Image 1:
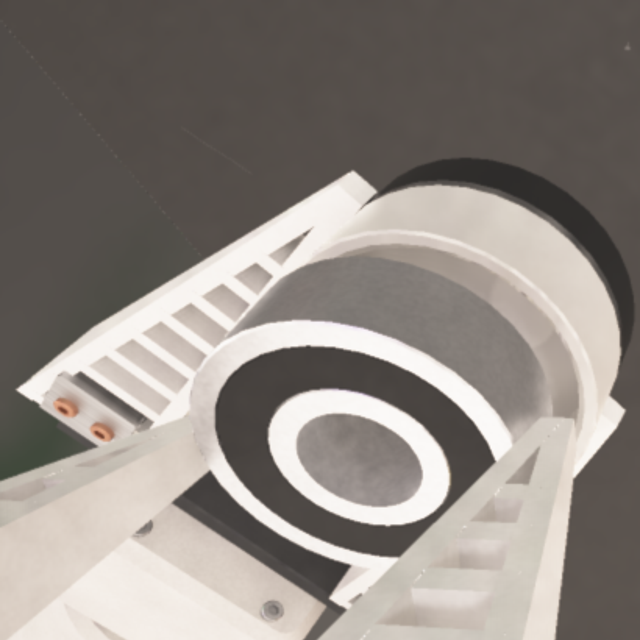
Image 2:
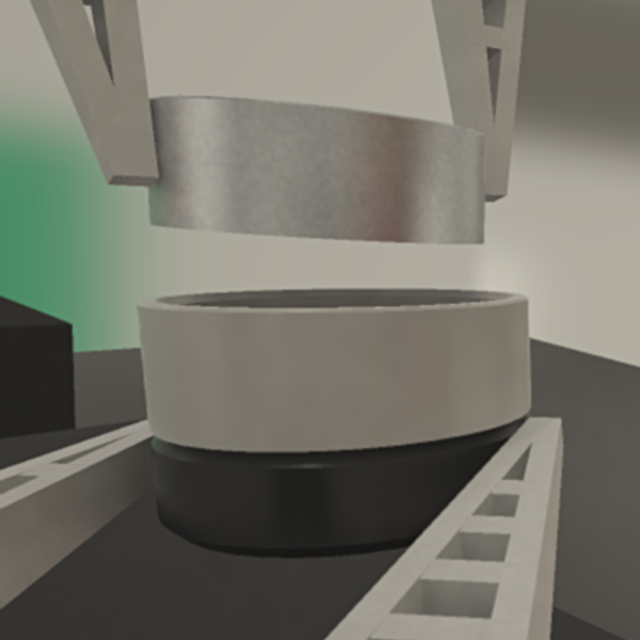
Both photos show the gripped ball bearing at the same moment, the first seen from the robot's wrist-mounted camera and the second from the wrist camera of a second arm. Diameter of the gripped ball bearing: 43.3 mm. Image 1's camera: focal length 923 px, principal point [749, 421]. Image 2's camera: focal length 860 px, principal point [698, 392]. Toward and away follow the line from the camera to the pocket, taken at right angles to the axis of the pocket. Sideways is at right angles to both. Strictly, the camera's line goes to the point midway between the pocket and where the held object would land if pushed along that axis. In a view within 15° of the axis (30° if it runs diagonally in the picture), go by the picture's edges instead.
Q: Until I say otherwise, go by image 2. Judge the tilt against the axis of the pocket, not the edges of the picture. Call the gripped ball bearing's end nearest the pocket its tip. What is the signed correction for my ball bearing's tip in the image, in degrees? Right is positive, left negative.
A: 3°
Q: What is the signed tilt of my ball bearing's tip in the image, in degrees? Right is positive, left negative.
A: -3°
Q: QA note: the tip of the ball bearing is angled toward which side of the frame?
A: Left
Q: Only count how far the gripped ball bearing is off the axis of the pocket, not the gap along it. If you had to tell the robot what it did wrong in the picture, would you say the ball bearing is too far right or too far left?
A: I'd say it's too far left.
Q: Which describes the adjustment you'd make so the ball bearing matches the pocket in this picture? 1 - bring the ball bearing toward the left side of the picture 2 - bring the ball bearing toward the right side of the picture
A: 2
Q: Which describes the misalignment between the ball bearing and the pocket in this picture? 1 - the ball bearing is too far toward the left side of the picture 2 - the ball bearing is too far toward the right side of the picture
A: 1
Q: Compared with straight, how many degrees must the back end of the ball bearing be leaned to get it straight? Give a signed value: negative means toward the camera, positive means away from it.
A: +2°
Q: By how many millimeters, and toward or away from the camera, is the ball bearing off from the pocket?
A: 4.0 mm away from the camera.
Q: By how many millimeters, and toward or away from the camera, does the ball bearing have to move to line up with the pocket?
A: 4.0 mm toward the camera.
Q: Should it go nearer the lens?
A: Yes
